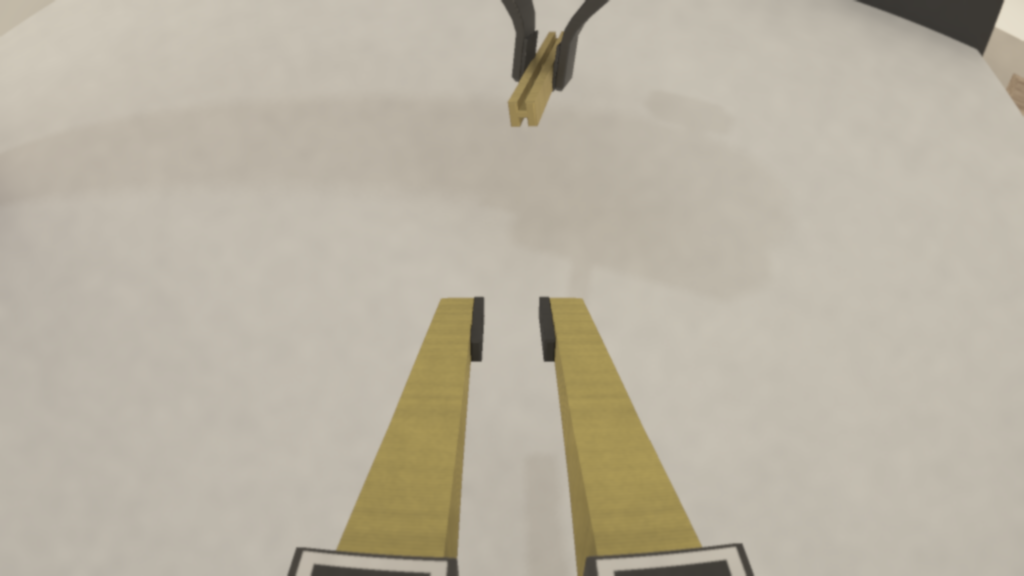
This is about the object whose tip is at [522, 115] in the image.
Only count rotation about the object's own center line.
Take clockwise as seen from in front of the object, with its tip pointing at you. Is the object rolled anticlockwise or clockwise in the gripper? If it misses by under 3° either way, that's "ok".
anticlockwise

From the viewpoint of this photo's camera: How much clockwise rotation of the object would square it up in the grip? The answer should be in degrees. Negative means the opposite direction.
12
